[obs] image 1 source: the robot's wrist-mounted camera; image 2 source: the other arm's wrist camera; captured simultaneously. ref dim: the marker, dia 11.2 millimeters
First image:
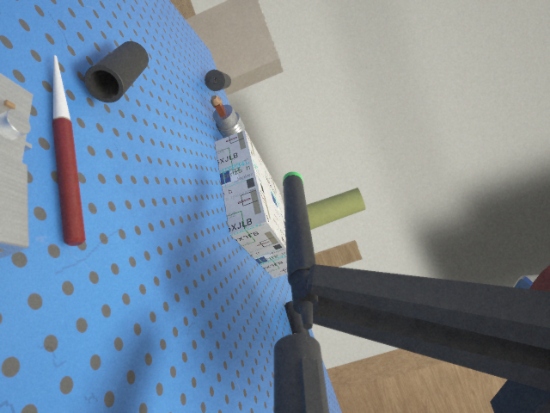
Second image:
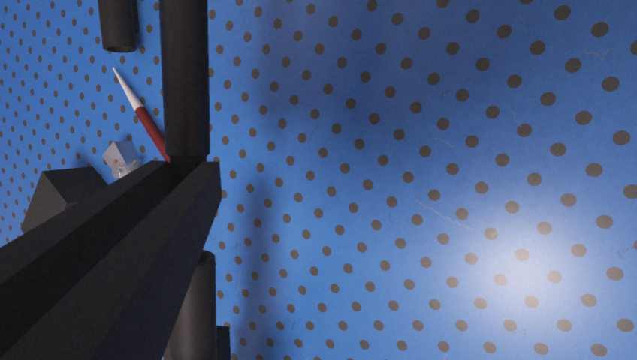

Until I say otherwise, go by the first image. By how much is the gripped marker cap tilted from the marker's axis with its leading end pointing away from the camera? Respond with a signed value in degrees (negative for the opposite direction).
0
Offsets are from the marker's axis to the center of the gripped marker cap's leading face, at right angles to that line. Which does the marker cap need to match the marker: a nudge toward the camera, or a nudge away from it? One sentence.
It needs a nudge away from the camera.
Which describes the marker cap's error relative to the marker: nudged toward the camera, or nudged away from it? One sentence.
It's nudged toward the camera.
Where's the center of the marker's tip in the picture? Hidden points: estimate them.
(308, 326)
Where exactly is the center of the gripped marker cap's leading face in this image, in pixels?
(297, 348)
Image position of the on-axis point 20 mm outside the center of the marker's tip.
(313, 377)
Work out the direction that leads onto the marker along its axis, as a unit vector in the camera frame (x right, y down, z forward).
[0.00, -0.50, 0.86]
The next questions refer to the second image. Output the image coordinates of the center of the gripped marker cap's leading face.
(191, 257)
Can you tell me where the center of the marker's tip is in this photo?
(190, 231)
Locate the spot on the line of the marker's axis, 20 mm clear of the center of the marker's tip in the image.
(192, 288)
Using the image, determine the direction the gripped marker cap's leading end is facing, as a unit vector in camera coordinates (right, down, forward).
[0.04, -0.98, -0.20]
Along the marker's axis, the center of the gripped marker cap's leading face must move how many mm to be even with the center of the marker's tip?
11 mm
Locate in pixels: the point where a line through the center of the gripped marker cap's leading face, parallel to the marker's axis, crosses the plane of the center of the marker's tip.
(190, 226)
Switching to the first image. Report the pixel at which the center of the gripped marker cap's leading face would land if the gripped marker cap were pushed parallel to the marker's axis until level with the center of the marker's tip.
(295, 322)
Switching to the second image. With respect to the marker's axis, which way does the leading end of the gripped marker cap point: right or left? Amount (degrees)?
0 degrees
